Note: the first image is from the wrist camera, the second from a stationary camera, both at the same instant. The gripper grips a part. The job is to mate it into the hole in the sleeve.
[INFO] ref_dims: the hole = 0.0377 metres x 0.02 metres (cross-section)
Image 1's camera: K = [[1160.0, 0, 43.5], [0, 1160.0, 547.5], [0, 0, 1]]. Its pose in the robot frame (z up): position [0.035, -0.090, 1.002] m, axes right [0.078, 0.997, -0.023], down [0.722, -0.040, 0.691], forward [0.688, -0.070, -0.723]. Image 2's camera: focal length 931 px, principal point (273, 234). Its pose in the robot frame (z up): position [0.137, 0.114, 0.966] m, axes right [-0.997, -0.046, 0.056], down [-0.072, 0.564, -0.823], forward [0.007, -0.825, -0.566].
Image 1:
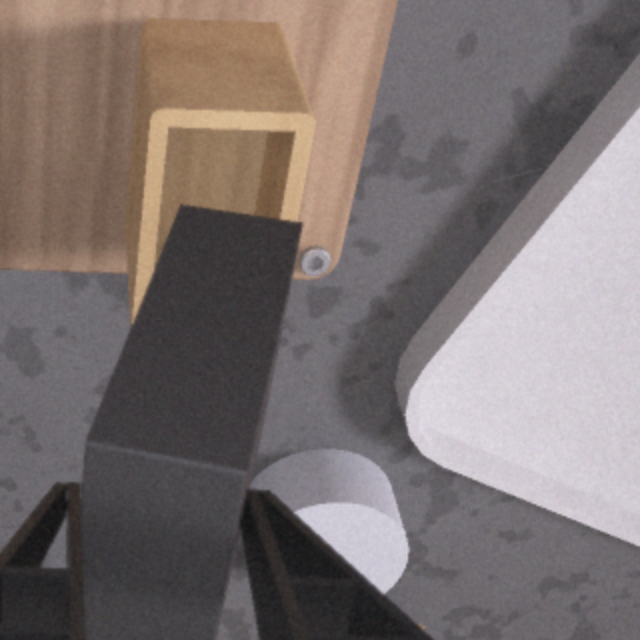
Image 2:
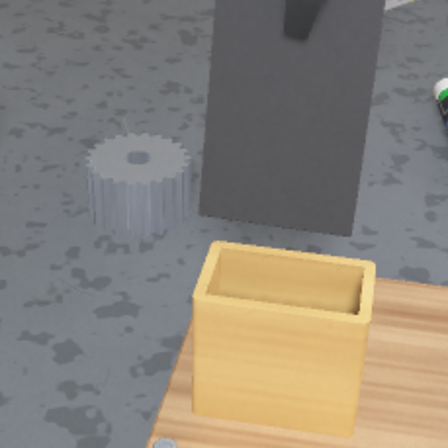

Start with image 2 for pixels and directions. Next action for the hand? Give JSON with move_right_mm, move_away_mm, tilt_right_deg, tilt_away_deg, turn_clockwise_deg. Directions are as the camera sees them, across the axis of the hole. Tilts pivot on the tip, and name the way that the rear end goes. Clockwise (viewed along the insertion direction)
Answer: {"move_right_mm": 3.2, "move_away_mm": -0.2, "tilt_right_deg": -2, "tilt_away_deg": -14, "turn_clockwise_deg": 0}
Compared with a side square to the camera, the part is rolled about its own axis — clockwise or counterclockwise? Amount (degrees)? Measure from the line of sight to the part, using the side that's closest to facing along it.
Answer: Clockwise, 5°
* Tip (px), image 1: (225, 318)
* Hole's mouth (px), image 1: (216, 238)
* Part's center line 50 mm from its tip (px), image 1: (166, 518)
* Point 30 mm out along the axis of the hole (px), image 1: (233, 338)
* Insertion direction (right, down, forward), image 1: [0.02, -0.69, 0.72]
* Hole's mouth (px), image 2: (287, 280)
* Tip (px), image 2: (279, 214)
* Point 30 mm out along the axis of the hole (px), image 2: (295, 177)
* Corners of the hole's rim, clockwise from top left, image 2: (221, 247), (364, 266), (358, 315), (205, 294)
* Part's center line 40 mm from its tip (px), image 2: (297, 47)
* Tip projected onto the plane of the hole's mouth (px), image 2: (274, 278)
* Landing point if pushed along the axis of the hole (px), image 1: (214, 255)
